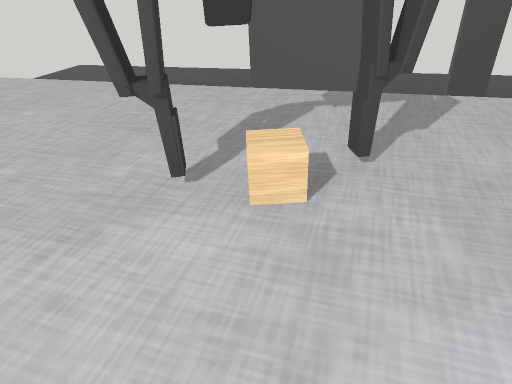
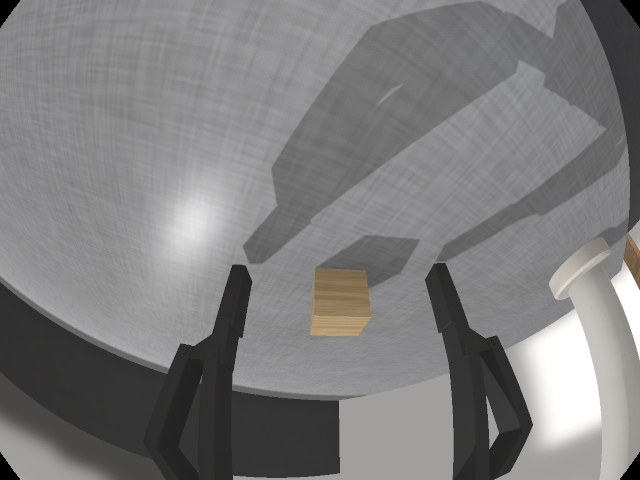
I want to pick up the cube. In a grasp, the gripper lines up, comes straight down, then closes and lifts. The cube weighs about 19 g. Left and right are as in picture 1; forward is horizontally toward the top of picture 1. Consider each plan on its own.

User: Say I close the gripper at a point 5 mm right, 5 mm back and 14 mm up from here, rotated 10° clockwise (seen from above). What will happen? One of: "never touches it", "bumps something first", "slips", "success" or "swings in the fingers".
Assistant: success

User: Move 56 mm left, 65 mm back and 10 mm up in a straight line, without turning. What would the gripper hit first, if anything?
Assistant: The cube

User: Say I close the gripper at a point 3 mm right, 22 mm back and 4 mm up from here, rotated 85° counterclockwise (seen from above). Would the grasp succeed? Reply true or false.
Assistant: true
